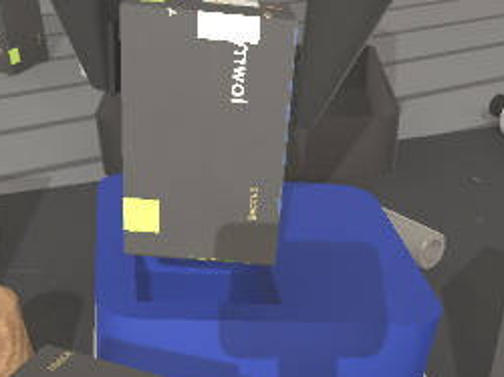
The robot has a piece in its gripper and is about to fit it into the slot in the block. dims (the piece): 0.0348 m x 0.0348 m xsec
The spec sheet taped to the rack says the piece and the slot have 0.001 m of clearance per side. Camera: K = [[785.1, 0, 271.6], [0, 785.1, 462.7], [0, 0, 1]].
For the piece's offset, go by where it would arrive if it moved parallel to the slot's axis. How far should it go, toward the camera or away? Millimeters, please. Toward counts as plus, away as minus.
-9.4 mm
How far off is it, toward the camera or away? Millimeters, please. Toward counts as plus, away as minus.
+9.4 mm
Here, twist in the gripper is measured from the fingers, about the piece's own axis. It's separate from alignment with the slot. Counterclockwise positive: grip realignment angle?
-13°
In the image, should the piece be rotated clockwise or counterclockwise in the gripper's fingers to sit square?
clockwise
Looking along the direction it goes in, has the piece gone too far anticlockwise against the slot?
No
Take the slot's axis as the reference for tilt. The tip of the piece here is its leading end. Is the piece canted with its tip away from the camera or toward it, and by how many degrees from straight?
Tip toward the camera, 7°
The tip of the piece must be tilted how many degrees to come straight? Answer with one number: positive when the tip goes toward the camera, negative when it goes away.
-7°
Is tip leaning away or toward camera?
toward
